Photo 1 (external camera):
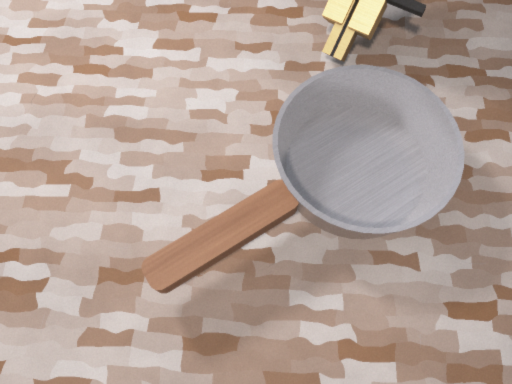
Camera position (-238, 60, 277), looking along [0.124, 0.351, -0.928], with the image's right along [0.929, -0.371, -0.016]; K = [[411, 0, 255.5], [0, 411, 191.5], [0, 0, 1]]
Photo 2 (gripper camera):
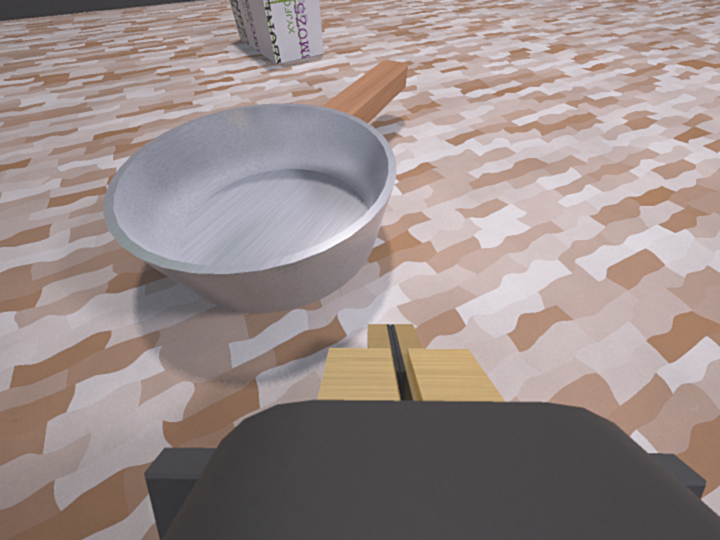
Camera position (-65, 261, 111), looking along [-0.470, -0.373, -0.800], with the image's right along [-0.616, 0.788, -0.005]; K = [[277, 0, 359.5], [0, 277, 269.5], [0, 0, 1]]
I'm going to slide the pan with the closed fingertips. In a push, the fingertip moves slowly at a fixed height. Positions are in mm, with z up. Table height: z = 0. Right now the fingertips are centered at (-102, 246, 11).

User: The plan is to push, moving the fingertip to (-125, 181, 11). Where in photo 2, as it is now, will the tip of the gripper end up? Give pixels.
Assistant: (307, 234)

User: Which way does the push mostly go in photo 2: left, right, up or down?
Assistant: up

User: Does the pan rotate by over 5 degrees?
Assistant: No

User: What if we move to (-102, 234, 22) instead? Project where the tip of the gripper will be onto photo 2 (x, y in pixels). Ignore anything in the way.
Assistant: (365, 316)

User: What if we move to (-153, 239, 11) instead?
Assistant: (439, 255)
